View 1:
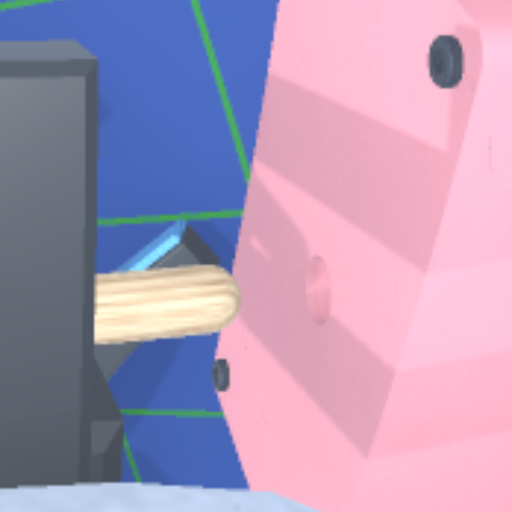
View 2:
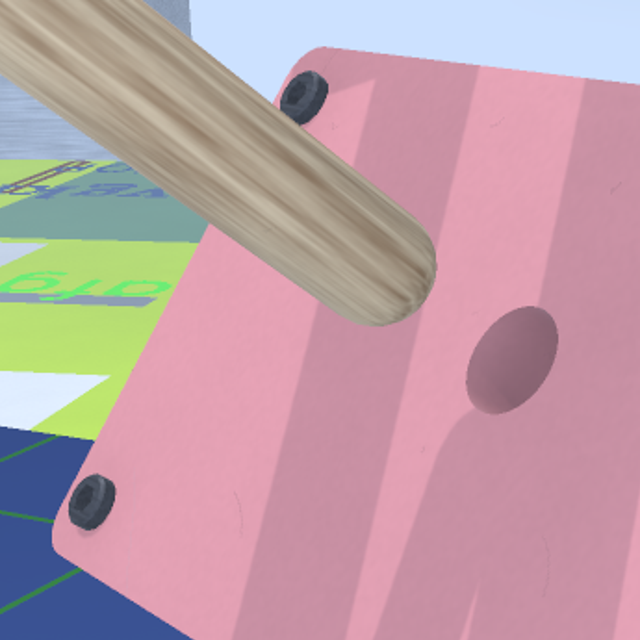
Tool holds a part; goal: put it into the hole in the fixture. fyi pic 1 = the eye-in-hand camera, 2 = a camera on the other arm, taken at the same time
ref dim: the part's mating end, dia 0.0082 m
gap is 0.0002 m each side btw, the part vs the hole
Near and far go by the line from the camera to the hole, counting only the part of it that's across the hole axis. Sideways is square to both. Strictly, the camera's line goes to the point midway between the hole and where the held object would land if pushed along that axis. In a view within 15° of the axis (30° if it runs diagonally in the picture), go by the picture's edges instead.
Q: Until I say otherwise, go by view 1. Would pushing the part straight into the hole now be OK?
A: Yes. It's lined up and straight, so push it straight in.
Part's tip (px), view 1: (238, 296)
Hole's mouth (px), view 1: (318, 290)
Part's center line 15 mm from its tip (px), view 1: (117, 307)
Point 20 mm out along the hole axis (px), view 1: (160, 300)
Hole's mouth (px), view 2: (511, 359)
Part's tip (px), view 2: (414, 294)
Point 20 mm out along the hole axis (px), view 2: (313, 226)
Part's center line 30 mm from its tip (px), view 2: (73, 37)
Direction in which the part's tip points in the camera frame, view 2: [0.63, 0.41, 0.66]
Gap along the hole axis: 10.3 mm
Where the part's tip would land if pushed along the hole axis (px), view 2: (511, 359)
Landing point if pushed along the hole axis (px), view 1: (318, 290)
